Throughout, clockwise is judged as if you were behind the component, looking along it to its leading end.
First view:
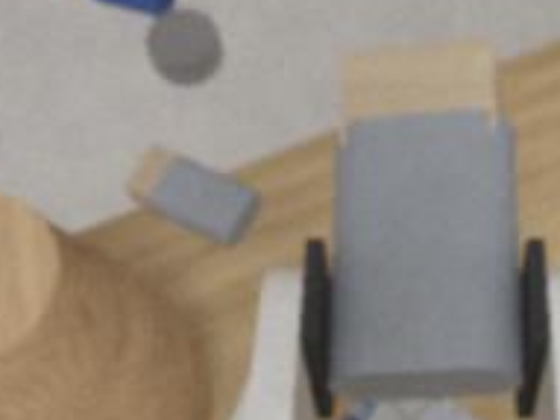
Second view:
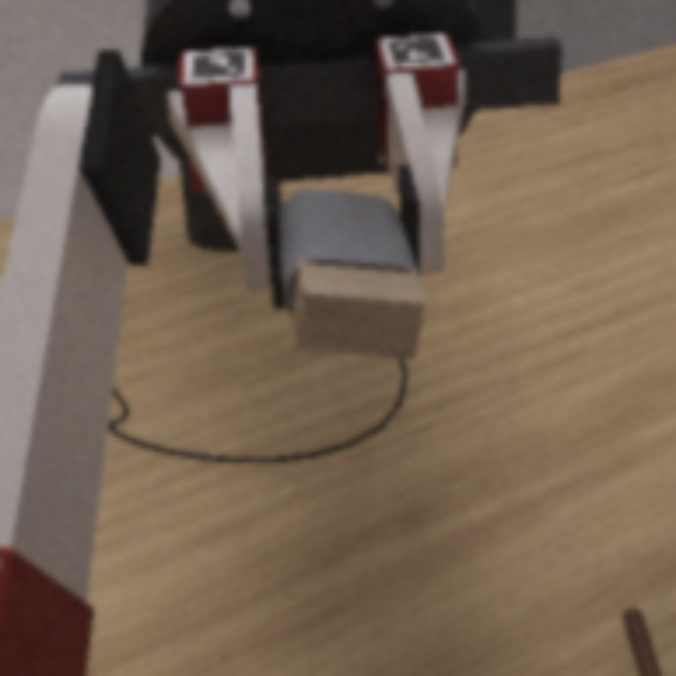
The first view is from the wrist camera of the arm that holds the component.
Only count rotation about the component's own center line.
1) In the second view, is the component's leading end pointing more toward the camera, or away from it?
Toward

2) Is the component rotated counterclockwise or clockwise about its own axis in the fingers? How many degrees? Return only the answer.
11° counterclockwise
